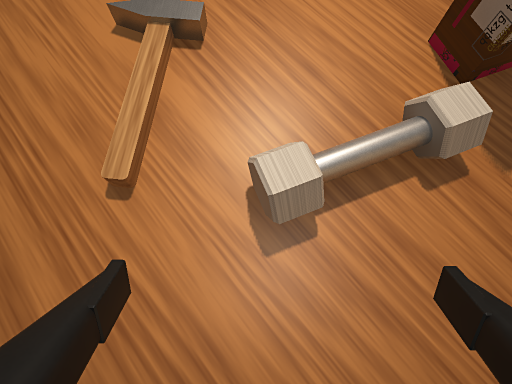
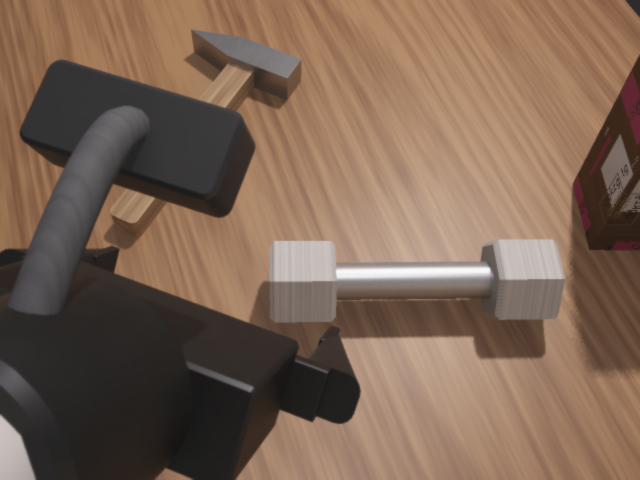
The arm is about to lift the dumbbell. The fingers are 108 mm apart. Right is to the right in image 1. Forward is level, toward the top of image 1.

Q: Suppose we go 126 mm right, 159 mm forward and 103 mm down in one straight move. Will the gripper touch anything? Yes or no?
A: Yes
